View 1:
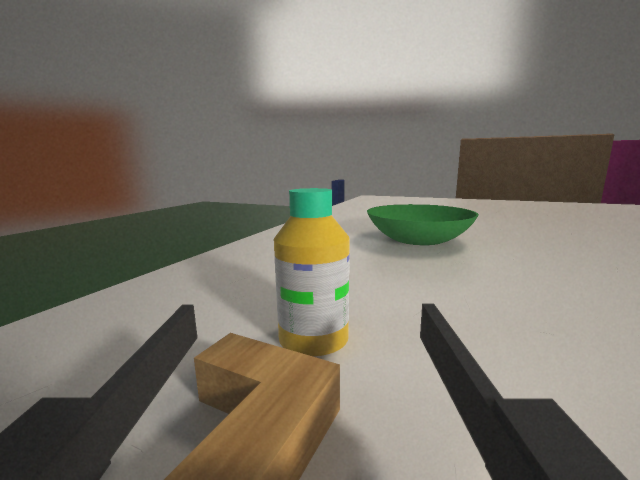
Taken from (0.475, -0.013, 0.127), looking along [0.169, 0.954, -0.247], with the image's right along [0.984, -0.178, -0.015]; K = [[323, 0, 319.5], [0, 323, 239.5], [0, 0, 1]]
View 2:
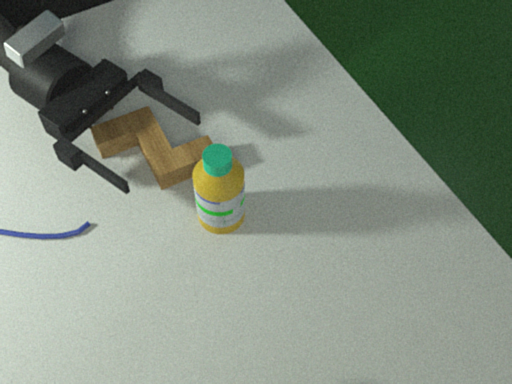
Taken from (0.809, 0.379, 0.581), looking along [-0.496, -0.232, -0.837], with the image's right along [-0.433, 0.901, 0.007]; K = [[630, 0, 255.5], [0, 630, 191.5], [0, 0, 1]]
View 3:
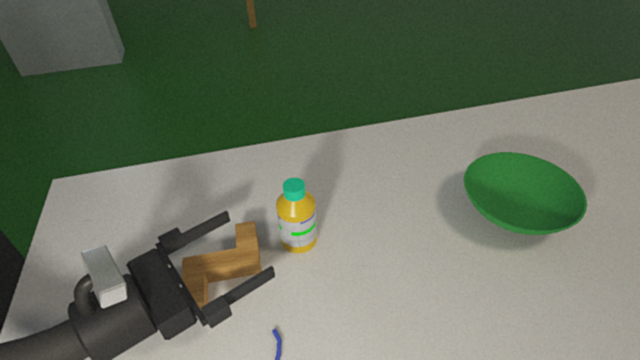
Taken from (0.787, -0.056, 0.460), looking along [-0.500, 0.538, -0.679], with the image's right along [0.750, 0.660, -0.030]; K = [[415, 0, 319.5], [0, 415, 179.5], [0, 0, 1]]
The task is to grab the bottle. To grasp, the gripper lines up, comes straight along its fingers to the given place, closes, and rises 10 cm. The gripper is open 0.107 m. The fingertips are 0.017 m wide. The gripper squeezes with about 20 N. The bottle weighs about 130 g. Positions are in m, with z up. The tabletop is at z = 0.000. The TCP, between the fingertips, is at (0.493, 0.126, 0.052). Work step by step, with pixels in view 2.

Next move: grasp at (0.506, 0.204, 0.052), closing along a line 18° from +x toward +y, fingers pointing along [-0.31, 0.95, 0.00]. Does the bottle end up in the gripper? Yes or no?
Open fingertips: (217, 235) and (233, 147)
Their height above the table: 0.052 m
Way in: clear.
The fingers overlap it by 0.032 m from their tips.
Width at the pads: 0.050 m
Once gripped, the pads press on it head-on.
Weight: about 130 g
Center of mass: (219, 190)
The pads can hold that.
Answer: Yes
